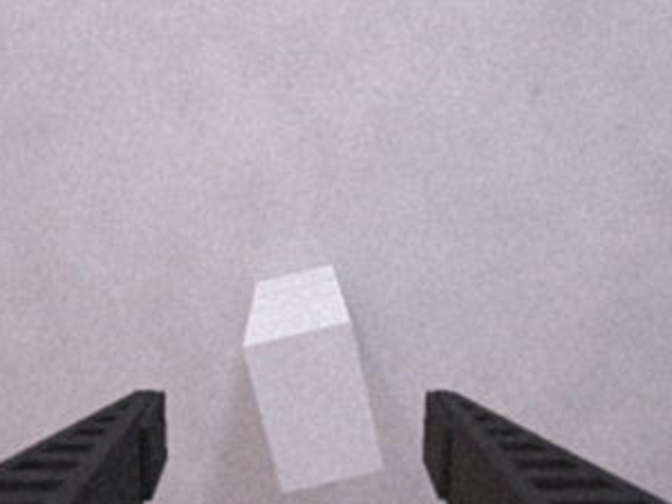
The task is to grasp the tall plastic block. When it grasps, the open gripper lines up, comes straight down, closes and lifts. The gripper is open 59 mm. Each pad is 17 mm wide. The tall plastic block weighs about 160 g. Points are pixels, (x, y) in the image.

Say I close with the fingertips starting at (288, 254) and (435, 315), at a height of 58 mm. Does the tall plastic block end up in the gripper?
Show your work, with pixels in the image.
Way in: clear.
The fingers overlap it by 41 mm from their tips.
They only catch its edge, so the first finger pushes it aside.
Answer: No.
